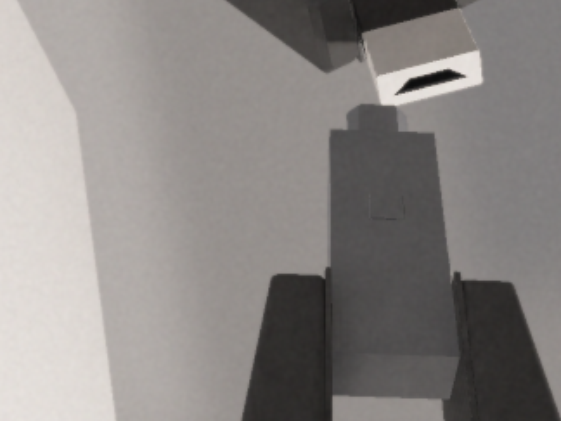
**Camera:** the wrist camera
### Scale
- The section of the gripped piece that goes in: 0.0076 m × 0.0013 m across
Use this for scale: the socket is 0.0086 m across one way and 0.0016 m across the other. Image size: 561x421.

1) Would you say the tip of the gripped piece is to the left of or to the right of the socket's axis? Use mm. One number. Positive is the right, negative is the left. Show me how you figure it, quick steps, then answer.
Tip at (376, 107), socket at (429, 80)
Gap along the axis ≈ 3.0 mm
Pushed straight in, it lands at (372, 93)
Its miss has a component of 58.8 px to the left
Scale that way ≈ 7.87 px/mm
Offset = 58.8 / 7.87 = 7.5 mm
Final answer: -7.5
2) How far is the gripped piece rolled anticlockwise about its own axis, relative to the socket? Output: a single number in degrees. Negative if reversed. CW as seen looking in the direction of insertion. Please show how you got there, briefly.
Across its tip, its midline runs from (351, 106) to (402, 108)
Matched to the socket, that would run from (351, 111) to (402, 104)
So it's rolled about 14° clockwise
Final answer: -14
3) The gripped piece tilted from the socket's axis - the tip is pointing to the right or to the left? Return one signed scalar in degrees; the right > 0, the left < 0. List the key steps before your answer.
Tip at (376, 107)
30 mm back along its center line: (387, 289)
If it were straight, that would be at (433, 285)
The difference has a component of 44.3 px to the left
At about 9.46 px/mm, that's 44.3 / 9.46 = 4.7 mm
Its tail end leans asin(4.7 / 30) = 9° that way, so its tip points to the right
Final answer: 9
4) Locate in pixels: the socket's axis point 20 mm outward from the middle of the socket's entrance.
(470, 186)
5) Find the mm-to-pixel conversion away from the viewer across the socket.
6.0
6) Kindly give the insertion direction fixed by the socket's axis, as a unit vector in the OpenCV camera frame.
[-0.14, -0.71, 0.69]
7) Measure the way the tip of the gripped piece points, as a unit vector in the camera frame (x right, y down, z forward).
[0.02, -0.72, 0.69]
